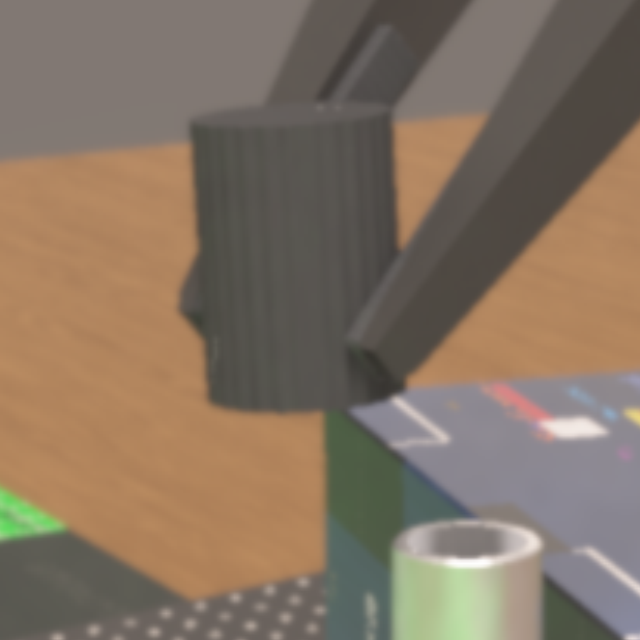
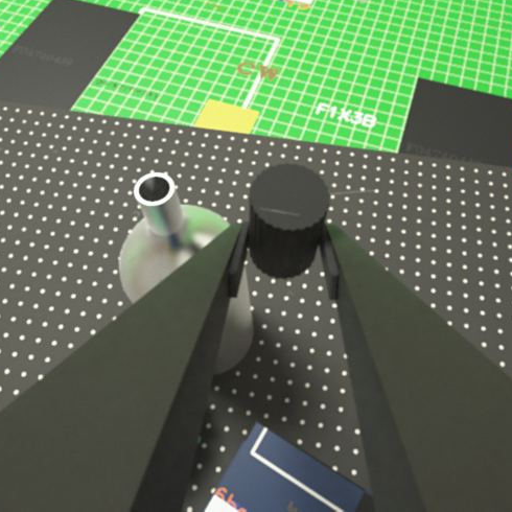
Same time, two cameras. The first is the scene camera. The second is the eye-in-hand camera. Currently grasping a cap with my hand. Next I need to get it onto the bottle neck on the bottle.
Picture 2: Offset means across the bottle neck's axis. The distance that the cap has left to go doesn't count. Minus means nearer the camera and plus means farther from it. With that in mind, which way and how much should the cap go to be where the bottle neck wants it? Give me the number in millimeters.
+28 mm

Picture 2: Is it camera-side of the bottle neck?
Yes.

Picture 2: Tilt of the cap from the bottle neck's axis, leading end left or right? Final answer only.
left

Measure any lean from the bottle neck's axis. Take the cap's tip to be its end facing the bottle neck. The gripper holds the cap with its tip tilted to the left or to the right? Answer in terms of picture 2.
The tip is tilted to the left.
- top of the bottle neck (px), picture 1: (467,541)
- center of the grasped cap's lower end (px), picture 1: (306,393)
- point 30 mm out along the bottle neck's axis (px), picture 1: (467,137)
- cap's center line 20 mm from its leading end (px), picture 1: (293,159)
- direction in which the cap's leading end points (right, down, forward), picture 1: [0.06, 0.98, 0.21]
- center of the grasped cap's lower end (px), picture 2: (282,248)
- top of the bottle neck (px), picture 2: (154,188)
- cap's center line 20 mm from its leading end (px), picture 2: (288,205)
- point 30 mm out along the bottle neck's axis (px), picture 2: (124,111)
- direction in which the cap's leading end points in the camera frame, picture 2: [-0.07, 0.50, 0.86]
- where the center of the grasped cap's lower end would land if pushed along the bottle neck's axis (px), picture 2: (282,252)
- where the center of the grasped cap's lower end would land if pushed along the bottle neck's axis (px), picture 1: (307,417)
